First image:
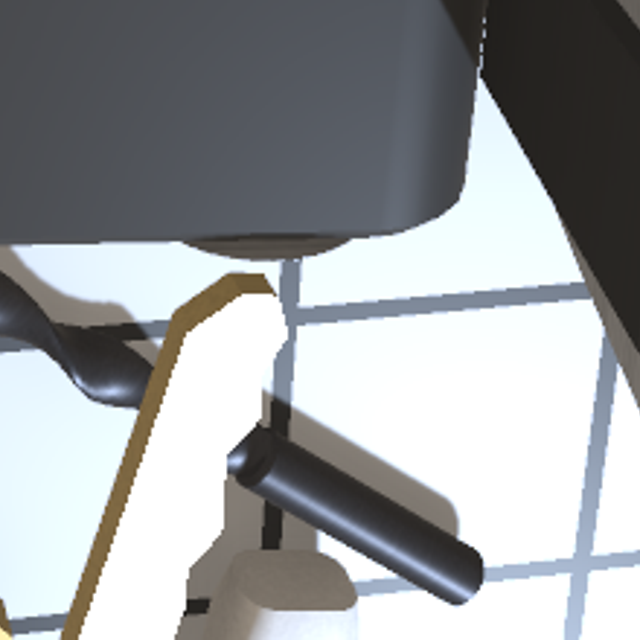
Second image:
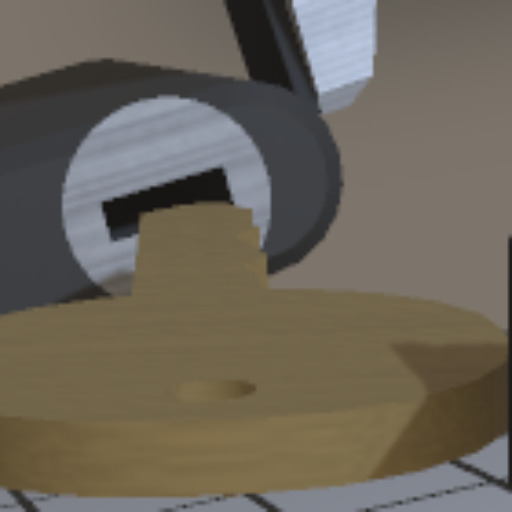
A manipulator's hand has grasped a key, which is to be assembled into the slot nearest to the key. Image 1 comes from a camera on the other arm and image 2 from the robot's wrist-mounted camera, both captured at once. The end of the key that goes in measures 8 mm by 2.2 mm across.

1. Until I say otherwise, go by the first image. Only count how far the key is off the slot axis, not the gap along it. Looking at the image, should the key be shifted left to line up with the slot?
Yes
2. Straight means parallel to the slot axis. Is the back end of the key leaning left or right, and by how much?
Left, 13°
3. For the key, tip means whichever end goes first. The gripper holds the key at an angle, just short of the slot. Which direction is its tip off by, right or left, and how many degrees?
Right, 13 degrees
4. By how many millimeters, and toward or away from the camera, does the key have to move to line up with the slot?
0.9 mm toward the camera.
